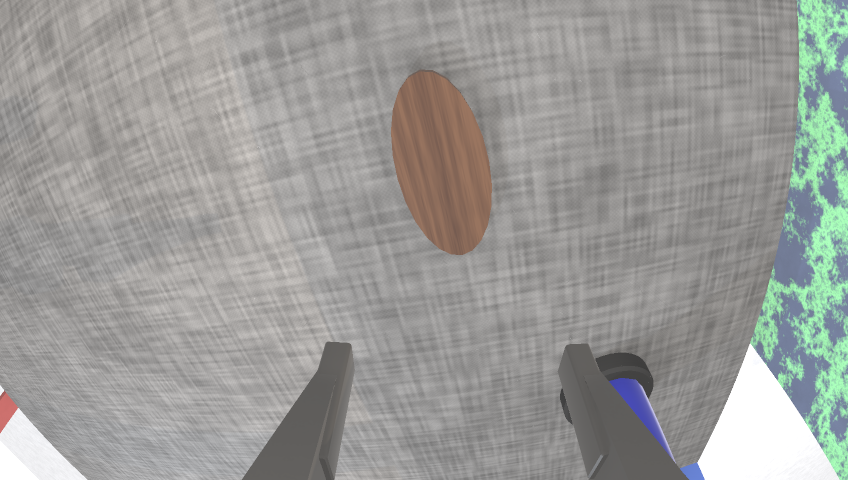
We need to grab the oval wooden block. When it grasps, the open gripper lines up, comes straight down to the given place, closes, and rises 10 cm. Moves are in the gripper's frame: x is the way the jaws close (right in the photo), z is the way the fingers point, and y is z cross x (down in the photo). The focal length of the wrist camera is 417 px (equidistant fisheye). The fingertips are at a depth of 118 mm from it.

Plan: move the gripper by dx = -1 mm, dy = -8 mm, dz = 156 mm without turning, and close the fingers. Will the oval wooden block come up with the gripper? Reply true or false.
true
